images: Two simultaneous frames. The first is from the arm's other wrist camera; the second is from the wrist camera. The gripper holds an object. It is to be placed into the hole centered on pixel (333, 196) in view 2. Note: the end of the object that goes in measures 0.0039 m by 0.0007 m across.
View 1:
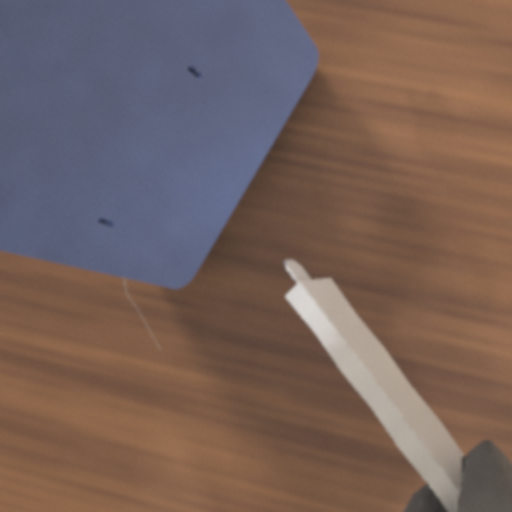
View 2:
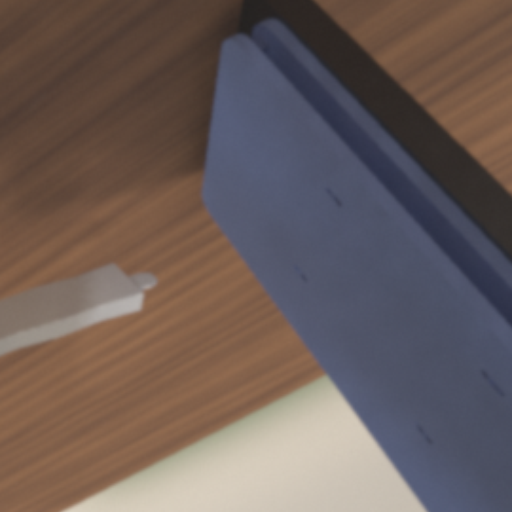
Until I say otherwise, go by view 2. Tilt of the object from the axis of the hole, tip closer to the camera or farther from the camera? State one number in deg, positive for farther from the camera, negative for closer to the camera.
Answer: 20
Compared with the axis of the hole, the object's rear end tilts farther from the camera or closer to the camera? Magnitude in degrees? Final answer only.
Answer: 20° closer
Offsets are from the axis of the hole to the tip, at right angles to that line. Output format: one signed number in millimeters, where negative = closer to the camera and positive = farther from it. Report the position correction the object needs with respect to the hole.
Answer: -11.5
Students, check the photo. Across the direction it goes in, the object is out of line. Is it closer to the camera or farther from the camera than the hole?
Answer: Farther
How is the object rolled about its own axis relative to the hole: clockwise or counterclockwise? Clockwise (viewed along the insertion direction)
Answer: counterclockwise
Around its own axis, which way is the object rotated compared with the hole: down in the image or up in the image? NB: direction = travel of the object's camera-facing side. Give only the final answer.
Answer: up
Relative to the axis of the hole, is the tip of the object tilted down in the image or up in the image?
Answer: down
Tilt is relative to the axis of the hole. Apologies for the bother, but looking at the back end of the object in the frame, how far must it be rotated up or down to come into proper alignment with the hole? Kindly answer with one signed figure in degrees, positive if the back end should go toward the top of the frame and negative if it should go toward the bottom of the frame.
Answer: -6°
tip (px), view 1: [288, 260]
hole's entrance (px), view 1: [106, 222]
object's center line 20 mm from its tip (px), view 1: [357, 351]
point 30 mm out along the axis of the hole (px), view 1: [249, 311]
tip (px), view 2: [153, 277]
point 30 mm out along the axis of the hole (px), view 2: [165, 275]
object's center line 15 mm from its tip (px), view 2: [82, 300]
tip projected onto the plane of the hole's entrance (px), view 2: [303, 206]
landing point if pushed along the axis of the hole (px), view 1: [153, 178]
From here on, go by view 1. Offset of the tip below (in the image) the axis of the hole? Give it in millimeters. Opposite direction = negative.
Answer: -10.9
